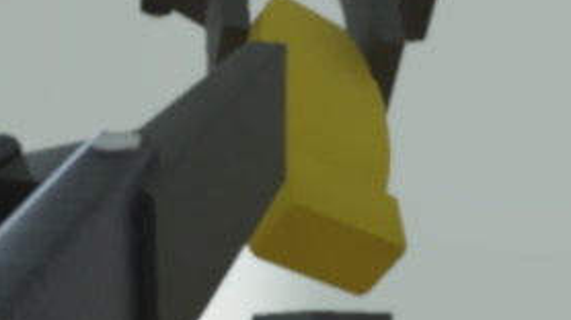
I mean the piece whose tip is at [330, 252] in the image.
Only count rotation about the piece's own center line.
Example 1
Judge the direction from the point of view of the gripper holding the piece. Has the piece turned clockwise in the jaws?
no

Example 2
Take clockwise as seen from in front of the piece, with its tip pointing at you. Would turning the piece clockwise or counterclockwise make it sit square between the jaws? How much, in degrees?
counterclockwise, 25.6°

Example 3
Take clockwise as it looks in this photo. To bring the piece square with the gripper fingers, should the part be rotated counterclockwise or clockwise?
counterclockwise

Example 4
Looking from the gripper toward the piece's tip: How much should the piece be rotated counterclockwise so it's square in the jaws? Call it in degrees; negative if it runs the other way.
-25.6

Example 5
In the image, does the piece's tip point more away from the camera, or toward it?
toward
